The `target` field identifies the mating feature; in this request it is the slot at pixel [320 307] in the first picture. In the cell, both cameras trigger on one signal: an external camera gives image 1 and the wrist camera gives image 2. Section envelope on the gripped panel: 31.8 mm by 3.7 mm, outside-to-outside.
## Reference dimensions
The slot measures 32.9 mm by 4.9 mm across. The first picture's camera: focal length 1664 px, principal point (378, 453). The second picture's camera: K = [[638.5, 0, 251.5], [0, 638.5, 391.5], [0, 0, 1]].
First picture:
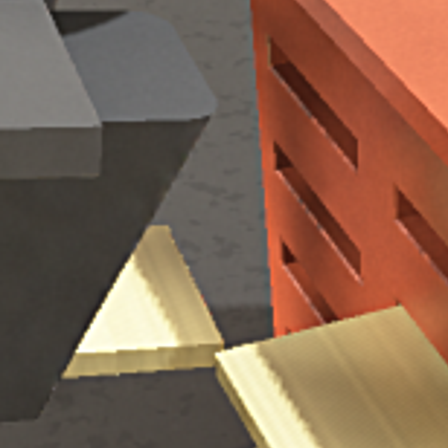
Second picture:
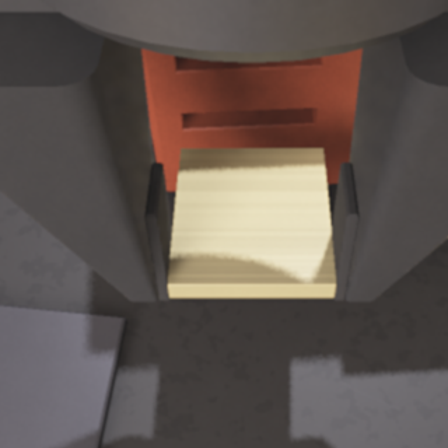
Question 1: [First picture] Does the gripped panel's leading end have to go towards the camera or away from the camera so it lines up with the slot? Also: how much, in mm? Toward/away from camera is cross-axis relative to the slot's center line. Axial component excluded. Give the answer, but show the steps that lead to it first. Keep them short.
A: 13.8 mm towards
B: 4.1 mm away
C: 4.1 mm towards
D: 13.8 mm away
The first picture: leading end at (193, 292), slot at (320, 307)
The second picture: leading end at (252, 154), slot at (249, 119)
Let g be the gap along the axis, d the offset away from the first picture's camera, and s the offset downward in the first picture
s ≈ -6.6 mm
In the first picture it looks 16.9 mm out along the axis: 0.96 g + 0.28 d = 16.9
In the second picture it looks 0.0 mm across the axis (right is positive): -0.85 d + 0.53 s = 0.0
Solving: g = 18.8 mm, d = -4.1 mm
Answer: B

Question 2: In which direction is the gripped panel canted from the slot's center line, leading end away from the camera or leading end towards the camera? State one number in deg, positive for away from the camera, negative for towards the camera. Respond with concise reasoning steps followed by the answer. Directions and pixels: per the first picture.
If it were straight, the gripped panel would be seen about 78° from end-on
It's seen about 75° from end-on
Its back end leans 78 - 75 = 3° towards the camera, so its leading end points away from the camera
Answer: +3
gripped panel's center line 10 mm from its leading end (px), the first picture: (124, 296)
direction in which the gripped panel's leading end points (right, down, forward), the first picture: [0.93, -0.09, 0.35]
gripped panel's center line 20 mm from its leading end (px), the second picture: (252, 215)
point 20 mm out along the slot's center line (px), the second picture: (254, 182)
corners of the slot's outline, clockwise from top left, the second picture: (182, 114), (316, 108), (314, 124), (184, 129)
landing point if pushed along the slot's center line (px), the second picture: (247, 93)
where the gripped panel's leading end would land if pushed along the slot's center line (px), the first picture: (316, 261)
